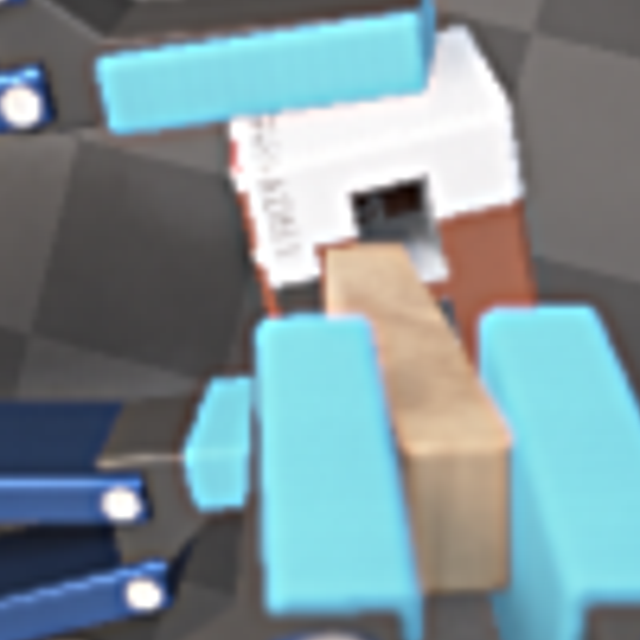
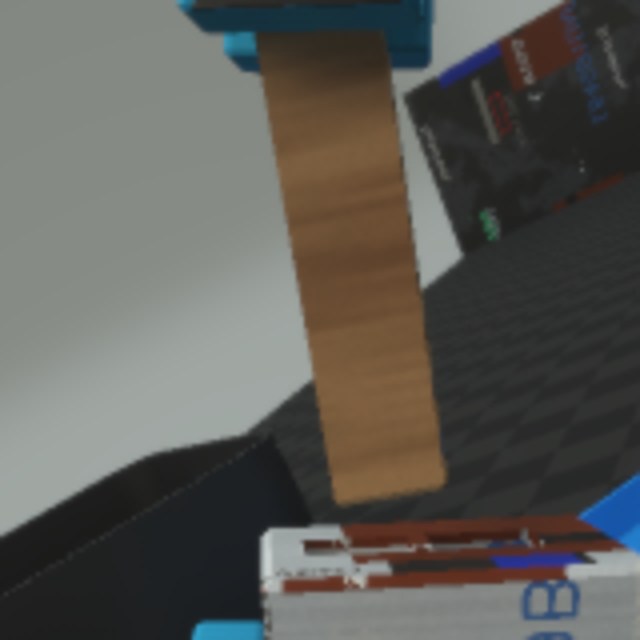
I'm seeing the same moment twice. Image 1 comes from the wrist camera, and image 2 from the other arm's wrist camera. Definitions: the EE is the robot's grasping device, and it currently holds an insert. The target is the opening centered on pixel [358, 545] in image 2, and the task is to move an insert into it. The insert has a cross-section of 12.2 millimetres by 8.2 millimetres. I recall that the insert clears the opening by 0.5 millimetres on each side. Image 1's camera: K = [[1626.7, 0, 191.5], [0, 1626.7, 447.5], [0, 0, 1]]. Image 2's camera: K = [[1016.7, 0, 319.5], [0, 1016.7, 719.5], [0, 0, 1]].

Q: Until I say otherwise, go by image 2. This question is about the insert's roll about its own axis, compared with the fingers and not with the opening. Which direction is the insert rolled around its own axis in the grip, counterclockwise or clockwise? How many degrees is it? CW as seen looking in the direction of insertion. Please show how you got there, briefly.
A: Across its tip, its midline runs from (346, 501) to (441, 486)
Square in the fingers, that would run from (346, 501) to (441, 486)
So it's rolled about 0°
Answer: 0°

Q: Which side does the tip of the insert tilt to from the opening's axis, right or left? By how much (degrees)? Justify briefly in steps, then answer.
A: Tip at (393, 493)
30 mm back along its center line: (348, 205)
If it were straight, that would be at (390, 198)
The difference has a component of 41.9 px left
At about 9.68 px/mm, that's 41.9 / 9.68 = 4.3 mm
Its rear end leans asin(4.3 / 30) = 8° that way, so its tip points right
Answer: Right, 8°

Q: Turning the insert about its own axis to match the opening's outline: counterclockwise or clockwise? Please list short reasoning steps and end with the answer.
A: Across its tip, its midline runs from (346, 501) to (441, 486)
Matched to the opening, that would run from (346, 502) to (440, 484)
So it's rolled about 11° clockwise
Answer: Counterclockwise

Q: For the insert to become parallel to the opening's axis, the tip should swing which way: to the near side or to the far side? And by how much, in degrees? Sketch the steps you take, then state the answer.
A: If it were straight, the insert would be seen about 81° from end-on
It's seen about 83° from end-on
Its rear end leans 83 - 81 = 2° to the far side, so its tip points to the near side
Answer: Far side, 2°

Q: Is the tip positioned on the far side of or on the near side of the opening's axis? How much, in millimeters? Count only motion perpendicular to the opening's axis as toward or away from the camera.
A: Near side, 4.8 mm

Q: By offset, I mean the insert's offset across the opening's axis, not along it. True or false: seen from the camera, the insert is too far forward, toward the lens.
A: True
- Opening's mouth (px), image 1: (398, 237)
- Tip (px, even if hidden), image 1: (363, 299)
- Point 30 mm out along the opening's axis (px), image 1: (429, 347)
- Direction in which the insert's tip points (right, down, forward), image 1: [-0.01, -0.34, 0.94]
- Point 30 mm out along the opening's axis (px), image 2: (352, 274)
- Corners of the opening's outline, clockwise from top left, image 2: (302, 540), (408, 535), (418, 551), (305, 556)
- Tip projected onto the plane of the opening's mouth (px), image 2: (394, 553)
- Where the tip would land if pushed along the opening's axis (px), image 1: (358, 276)

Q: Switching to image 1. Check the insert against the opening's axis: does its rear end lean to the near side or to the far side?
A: Near side

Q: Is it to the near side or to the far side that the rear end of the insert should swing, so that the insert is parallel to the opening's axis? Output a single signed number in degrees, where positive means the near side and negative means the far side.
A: -8

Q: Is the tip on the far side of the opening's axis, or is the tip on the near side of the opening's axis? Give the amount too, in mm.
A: Far side, 3.5 mm

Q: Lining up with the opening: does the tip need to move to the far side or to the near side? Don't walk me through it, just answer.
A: Near side

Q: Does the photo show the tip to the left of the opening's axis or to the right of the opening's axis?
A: Left
